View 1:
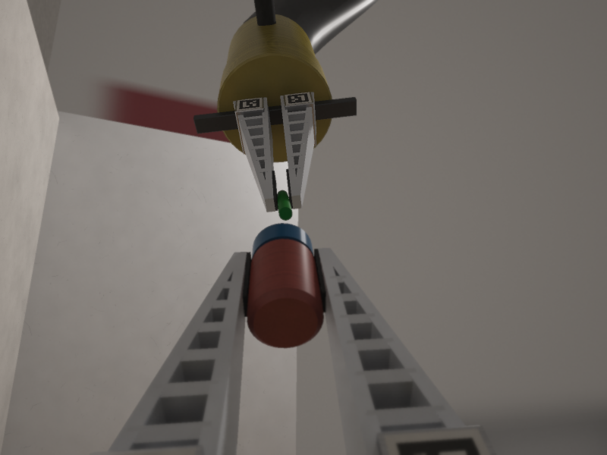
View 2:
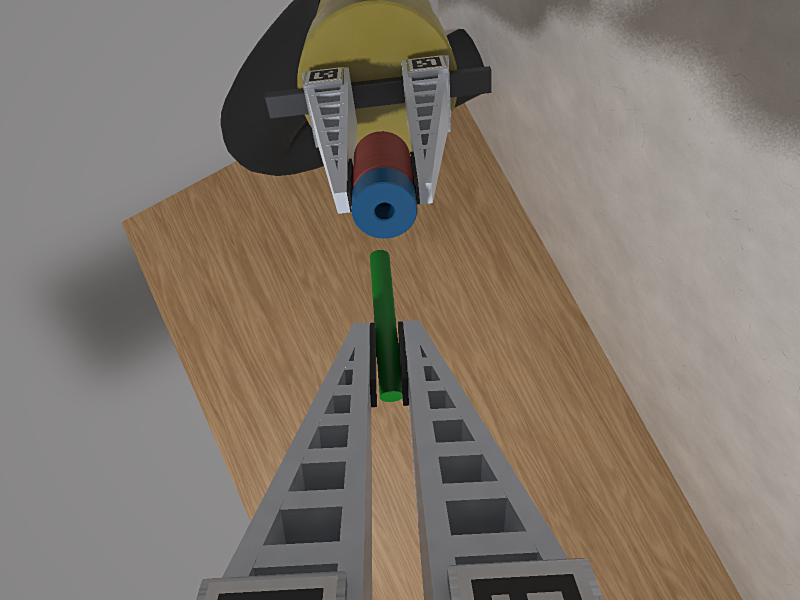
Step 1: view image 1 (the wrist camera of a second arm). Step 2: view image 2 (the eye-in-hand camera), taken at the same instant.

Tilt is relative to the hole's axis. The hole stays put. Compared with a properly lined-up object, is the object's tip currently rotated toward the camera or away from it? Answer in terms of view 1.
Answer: The tip is rotated 13.1° toward the camera.
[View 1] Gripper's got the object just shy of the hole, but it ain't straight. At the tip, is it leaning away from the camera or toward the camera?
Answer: Toward
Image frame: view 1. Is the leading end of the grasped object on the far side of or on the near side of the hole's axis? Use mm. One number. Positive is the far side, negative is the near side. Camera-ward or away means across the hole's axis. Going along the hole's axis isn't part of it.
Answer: -1
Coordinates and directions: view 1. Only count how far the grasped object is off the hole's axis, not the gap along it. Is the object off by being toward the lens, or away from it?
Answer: Toward the lens, 1 mm.
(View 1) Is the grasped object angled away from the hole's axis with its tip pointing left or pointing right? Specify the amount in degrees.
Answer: 1.2° right
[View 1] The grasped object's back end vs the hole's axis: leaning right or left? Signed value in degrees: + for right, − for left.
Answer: -1.2
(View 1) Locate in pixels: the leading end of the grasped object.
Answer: [285, 213]
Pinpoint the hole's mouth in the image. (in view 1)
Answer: [282, 249]
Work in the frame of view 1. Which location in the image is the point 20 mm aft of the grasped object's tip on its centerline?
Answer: [284, 204]
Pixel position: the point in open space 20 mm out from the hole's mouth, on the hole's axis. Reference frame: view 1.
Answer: [281, 223]
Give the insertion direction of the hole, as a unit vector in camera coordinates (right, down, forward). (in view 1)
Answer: [0.07, 0.46, -0.89]
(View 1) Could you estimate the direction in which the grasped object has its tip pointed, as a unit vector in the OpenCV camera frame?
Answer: [0.08, 0.24, -0.97]
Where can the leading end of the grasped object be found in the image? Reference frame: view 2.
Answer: [379, 256]
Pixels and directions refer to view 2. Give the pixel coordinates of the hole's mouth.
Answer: [384, 212]
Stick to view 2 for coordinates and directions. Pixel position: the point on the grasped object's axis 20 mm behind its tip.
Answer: [384, 314]
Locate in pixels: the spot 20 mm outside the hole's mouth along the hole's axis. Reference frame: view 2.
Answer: [386, 248]
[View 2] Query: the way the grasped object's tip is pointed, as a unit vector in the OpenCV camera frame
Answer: [-0.09, -0.80, 0.59]
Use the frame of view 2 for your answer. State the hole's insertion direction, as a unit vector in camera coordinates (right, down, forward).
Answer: [-0.05, -0.65, 0.76]
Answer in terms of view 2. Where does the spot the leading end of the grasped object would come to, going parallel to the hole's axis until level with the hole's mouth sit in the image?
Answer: [378, 208]
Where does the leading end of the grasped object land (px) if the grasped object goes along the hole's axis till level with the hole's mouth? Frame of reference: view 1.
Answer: [287, 245]
